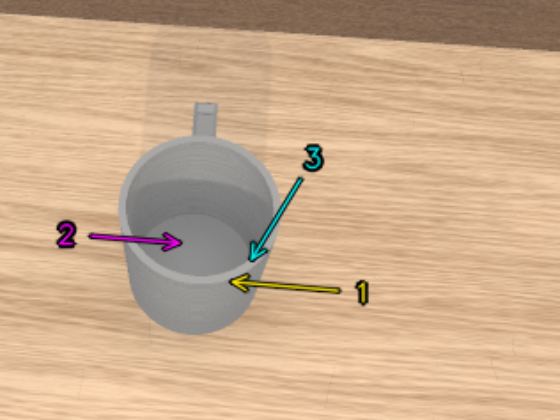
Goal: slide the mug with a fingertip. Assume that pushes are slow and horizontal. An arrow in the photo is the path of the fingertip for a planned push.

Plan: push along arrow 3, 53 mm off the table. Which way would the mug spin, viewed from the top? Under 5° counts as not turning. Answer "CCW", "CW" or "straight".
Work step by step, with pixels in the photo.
The push goes from [300, 179] to [251, 258].
In the photo, it goes mostly down.
The center of mass is at [196, 235]. Projected to the push's height, it's at [197, 224].
The push's line passes right of the center of mass.
Pushing down, right of the center of mass, turns it clockwise.
Answer: CW
